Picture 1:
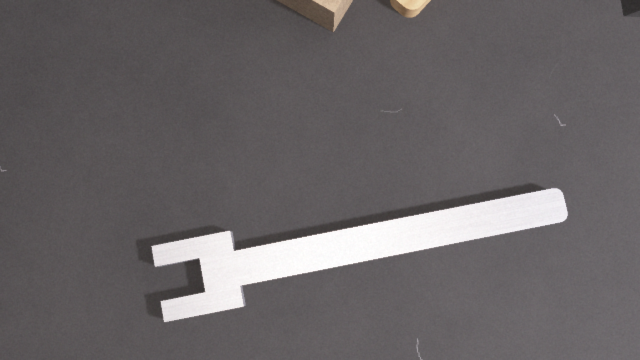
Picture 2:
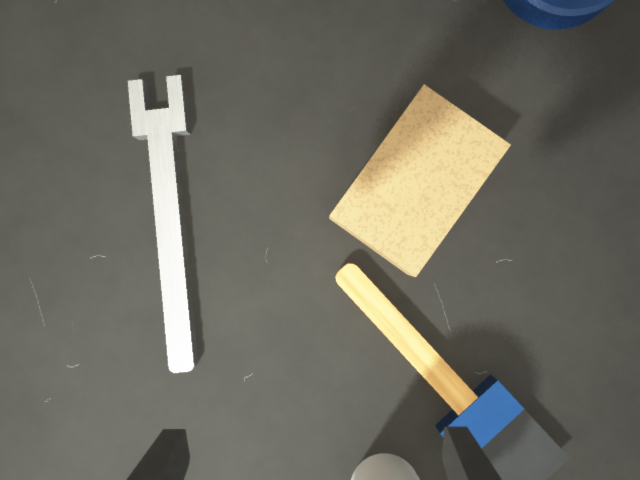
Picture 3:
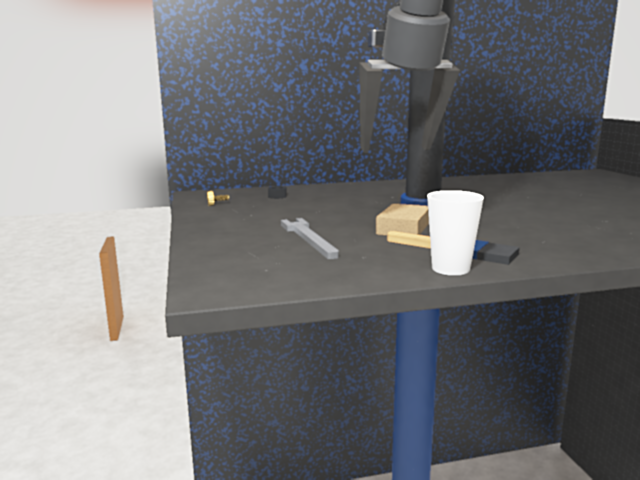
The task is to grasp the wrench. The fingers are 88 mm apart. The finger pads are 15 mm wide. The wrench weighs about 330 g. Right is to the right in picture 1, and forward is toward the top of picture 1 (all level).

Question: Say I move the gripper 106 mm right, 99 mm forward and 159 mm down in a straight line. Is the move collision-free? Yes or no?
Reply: No
